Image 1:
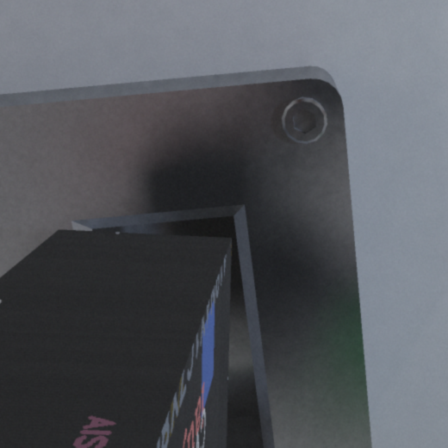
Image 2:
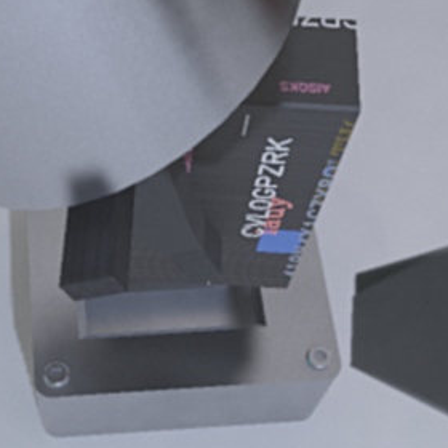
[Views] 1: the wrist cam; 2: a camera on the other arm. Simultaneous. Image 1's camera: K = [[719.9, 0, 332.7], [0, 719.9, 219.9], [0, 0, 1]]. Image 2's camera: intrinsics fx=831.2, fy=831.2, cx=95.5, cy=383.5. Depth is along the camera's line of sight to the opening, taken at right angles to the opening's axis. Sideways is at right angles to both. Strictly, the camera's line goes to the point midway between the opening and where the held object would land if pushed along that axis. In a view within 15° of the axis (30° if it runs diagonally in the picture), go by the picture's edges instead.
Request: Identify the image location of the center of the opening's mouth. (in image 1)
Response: [181, 362]
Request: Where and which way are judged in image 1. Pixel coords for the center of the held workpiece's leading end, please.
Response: [147, 395]
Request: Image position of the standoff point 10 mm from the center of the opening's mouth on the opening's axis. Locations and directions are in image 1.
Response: [169, 395]
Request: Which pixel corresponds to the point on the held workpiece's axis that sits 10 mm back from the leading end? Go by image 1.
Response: [128, 440]
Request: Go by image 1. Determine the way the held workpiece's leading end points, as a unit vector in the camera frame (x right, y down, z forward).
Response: [-0.03, -0.26, 0.96]
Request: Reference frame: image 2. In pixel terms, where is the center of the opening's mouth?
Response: [168, 289]
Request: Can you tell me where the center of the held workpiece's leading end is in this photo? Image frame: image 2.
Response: [196, 247]
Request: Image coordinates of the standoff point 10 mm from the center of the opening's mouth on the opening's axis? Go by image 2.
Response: [171, 269]
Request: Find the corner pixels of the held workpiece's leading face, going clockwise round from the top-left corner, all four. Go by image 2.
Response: [111, 208], [283, 219], [284, 288], [105, 276]
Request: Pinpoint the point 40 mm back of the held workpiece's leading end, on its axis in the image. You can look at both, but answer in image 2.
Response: [217, 134]
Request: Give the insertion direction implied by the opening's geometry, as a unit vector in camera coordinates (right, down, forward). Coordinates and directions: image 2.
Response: [0.01, 0.38, 0.92]
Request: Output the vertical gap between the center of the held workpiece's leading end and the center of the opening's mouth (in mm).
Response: 19.2 mm
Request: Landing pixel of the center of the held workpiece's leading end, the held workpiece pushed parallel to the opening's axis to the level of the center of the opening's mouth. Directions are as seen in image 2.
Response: [188, 287]
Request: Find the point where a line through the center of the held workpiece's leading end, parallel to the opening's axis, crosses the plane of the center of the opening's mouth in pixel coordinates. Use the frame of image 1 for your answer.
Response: [175, 331]
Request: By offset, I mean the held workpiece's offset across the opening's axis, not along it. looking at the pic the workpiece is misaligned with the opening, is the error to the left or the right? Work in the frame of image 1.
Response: to the left
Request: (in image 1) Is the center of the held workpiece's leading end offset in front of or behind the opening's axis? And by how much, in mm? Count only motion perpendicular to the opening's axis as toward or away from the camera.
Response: in front, 4.5 mm
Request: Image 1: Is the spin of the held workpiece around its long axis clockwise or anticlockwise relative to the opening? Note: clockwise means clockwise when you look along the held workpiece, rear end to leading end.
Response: clockwise
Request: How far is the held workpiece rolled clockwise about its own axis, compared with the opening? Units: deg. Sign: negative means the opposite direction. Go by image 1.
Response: +9
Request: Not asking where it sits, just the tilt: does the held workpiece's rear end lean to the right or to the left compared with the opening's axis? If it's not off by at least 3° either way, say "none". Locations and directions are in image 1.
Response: none
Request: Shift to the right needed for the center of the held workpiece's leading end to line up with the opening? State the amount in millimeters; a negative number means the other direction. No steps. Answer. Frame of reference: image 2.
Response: -4.9
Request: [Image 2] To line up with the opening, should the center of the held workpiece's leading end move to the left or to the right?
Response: left
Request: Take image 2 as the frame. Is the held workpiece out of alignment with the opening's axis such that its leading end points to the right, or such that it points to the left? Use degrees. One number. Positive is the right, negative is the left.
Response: 0
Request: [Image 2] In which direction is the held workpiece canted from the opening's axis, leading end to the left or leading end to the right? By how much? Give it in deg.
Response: 0°
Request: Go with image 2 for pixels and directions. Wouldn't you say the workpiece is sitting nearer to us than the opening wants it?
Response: No
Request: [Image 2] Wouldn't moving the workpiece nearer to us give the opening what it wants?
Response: Yes
